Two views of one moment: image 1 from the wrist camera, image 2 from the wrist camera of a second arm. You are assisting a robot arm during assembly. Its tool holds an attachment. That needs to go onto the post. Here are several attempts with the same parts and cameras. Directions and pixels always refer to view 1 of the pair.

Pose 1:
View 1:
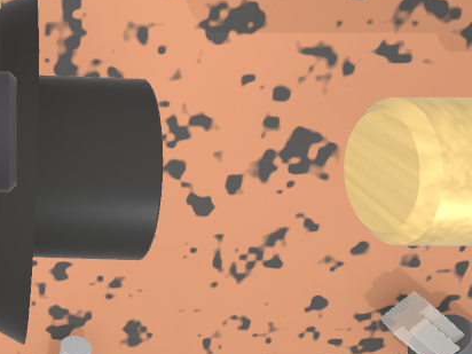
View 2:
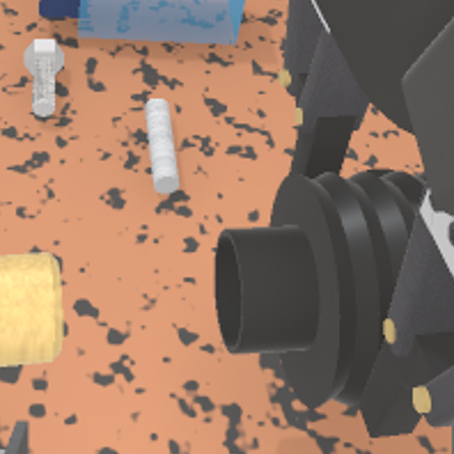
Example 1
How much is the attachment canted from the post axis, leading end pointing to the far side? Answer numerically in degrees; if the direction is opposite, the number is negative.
1
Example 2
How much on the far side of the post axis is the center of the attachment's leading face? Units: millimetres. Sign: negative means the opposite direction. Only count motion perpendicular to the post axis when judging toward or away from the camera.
-2.8
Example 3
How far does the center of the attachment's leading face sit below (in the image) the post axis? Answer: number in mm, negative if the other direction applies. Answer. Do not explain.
-0.3
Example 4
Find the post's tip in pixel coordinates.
[378, 170]
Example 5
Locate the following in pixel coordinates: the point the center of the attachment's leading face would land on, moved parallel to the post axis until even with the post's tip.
[388, 169]

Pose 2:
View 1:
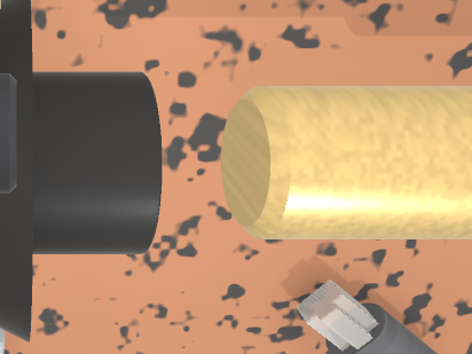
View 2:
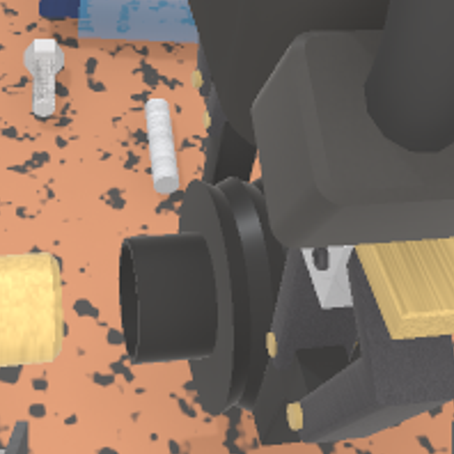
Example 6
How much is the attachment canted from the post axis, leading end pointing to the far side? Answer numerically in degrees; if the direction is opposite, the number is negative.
0
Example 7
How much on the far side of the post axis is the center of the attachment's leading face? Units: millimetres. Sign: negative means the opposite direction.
0.0
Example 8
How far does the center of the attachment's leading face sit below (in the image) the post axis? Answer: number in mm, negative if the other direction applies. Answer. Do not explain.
0.0
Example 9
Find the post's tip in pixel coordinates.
[243, 162]
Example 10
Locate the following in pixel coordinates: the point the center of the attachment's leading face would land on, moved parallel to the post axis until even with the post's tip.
[243, 162]

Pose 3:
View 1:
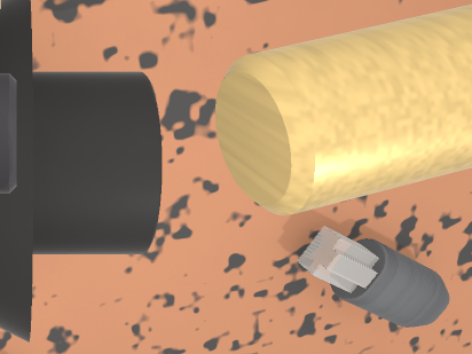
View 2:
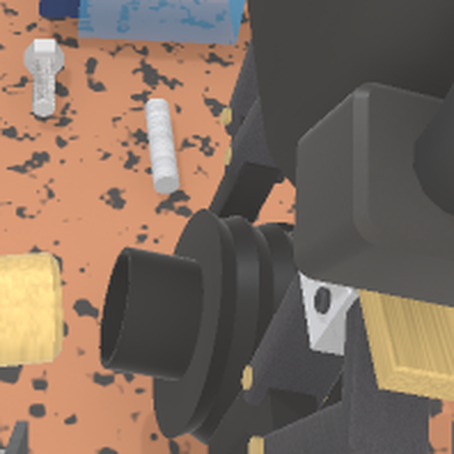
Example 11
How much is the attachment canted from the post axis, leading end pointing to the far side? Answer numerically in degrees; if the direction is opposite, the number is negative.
-5
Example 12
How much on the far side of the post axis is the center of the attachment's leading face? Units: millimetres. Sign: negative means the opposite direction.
8.5
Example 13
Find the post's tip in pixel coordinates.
[249, 138]
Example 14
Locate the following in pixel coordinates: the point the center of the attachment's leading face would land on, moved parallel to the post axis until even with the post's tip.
[223, 142]
